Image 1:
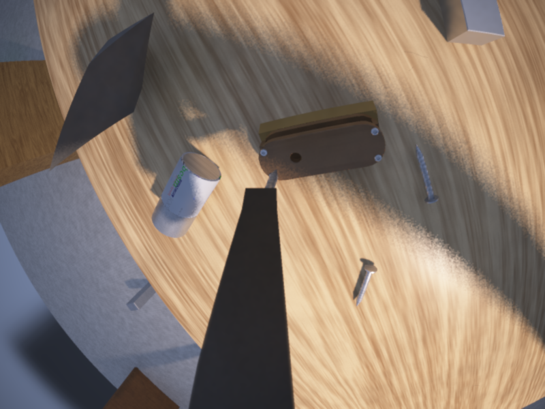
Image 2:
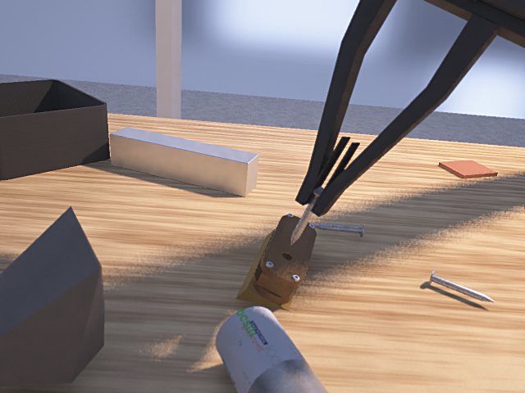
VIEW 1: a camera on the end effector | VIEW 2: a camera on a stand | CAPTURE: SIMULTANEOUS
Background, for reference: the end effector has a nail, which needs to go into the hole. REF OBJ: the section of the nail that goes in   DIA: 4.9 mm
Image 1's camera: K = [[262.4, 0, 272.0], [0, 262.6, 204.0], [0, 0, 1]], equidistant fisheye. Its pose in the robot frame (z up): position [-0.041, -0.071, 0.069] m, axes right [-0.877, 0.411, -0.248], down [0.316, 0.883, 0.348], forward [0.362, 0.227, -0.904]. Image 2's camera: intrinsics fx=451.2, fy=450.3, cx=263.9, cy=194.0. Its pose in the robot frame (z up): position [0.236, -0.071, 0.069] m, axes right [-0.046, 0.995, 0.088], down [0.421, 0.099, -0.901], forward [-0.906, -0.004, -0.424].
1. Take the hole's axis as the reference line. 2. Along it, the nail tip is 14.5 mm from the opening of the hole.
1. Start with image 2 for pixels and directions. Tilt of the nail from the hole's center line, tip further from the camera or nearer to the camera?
Further

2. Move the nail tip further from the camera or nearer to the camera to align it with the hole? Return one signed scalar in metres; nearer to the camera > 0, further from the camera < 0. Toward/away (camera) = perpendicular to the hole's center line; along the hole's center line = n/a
-0.0096

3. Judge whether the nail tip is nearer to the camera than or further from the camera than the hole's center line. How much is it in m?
Nearer, 0.0096 m

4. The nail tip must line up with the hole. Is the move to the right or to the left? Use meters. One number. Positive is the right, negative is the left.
0.0015

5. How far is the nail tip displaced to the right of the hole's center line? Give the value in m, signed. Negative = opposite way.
-0.0015
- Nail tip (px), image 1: (276, 169)
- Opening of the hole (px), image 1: (295, 158)
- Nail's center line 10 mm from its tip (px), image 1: (272, 179)
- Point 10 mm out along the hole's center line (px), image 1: (294, 166)
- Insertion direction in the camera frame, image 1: [0.16, -0.62, 0.77]
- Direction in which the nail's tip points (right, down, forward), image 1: [0.19, -0.62, 0.76]
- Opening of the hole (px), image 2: (287, 256)
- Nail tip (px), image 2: (290, 244)
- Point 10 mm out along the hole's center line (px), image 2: (294, 244)
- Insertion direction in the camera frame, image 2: [-0.39, 0.80, 0.46]
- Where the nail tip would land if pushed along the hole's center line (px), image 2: (281, 262)
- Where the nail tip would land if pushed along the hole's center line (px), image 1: (279, 157)
